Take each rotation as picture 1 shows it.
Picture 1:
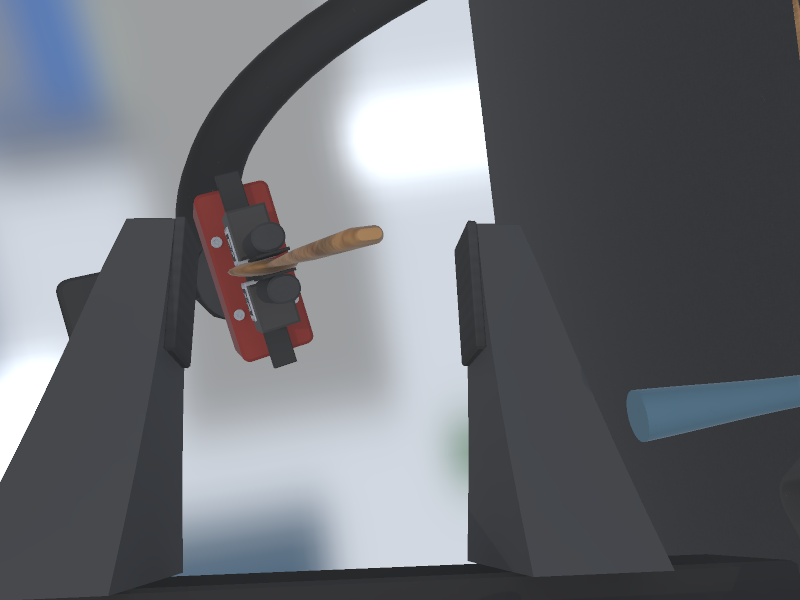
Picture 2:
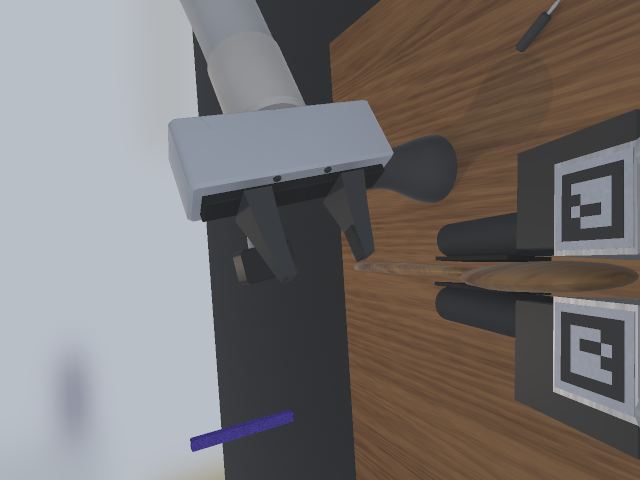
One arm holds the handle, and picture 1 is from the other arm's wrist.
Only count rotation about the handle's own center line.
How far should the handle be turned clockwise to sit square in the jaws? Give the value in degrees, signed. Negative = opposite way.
-8
